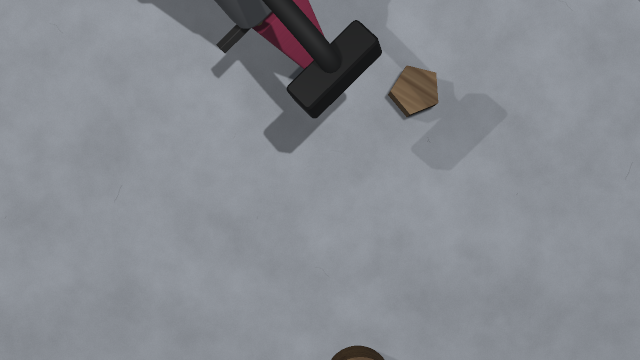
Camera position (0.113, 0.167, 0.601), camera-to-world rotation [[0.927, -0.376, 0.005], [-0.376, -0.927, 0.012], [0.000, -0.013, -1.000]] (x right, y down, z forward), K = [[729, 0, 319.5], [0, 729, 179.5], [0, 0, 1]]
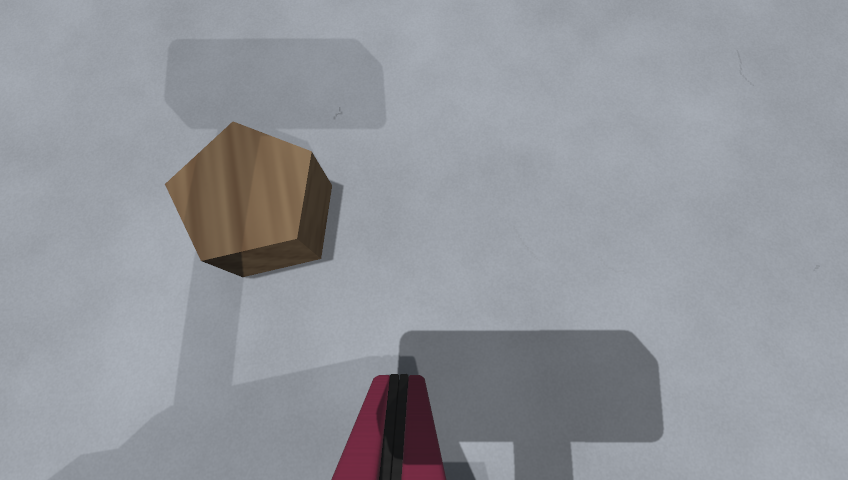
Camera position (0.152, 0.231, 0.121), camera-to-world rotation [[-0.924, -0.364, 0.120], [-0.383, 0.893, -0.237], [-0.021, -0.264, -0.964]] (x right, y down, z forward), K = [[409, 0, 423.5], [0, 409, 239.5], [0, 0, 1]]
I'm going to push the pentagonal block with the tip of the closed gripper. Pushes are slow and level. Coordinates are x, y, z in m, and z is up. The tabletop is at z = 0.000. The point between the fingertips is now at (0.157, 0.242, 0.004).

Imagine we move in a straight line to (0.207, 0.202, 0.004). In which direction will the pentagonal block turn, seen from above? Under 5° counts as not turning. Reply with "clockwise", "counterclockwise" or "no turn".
counterclockwise

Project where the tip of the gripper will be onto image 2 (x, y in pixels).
(303, 191)

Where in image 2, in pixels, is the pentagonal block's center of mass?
(259, 204)

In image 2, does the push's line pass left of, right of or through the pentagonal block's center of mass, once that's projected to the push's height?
Right of it
